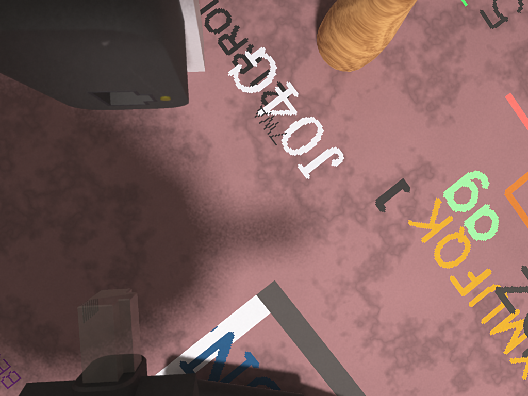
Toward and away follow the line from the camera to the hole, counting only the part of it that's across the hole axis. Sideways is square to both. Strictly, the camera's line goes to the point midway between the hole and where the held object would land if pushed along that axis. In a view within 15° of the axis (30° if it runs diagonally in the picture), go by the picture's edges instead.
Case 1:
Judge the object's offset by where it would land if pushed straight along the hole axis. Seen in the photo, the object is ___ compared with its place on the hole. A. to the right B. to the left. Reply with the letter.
B

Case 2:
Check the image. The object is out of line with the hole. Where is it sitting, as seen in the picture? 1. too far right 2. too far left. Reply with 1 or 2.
2

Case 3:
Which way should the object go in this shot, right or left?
It should go right.

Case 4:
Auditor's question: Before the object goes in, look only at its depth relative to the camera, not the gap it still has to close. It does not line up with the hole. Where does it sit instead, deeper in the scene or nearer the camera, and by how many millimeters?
Deeper in the scene, 2.0 mm
